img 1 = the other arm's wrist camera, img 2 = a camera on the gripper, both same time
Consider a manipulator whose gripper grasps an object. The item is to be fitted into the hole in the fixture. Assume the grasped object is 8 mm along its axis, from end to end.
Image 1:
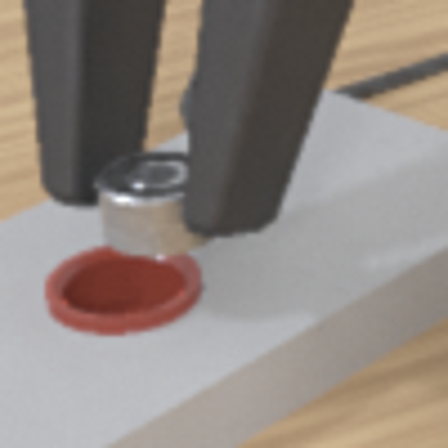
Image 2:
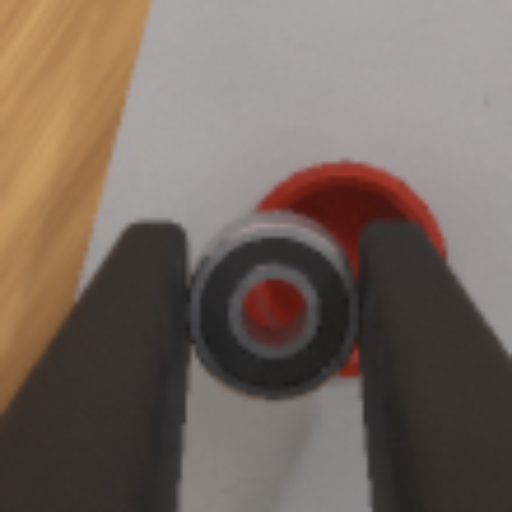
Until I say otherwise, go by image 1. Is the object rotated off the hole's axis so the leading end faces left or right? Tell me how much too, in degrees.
0°
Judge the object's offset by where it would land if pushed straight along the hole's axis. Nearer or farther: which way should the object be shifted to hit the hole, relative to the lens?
Farther
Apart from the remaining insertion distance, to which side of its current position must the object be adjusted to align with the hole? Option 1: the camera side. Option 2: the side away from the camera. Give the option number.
2
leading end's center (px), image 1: (163, 228)
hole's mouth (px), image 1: (122, 279)
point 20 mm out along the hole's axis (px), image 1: (106, 148)
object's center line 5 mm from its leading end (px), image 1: (159, 194)
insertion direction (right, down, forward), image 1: [0.08, 0.85, 0.51]
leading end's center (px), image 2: (273, 294)
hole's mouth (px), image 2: (343, 270)
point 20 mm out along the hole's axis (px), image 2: (353, 307)
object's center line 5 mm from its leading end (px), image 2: (274, 305)
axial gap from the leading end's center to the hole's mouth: 9.2 mm
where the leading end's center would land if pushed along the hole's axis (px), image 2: (273, 278)
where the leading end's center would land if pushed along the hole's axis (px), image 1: (169, 287)
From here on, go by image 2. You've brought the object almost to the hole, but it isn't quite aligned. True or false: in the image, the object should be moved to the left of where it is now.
False
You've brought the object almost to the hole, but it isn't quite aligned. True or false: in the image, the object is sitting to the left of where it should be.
True
